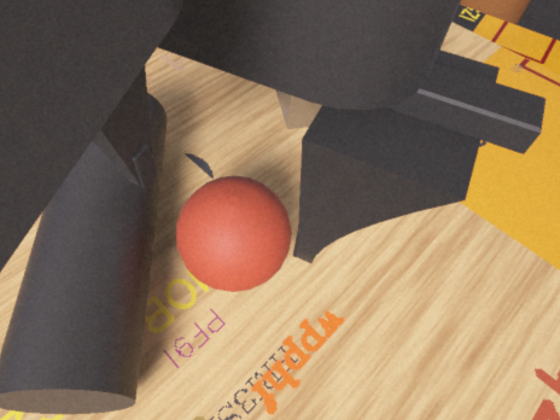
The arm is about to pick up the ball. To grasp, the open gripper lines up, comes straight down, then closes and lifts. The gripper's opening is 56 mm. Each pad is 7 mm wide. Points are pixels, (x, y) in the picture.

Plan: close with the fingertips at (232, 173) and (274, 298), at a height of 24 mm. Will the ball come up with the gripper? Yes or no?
Yes
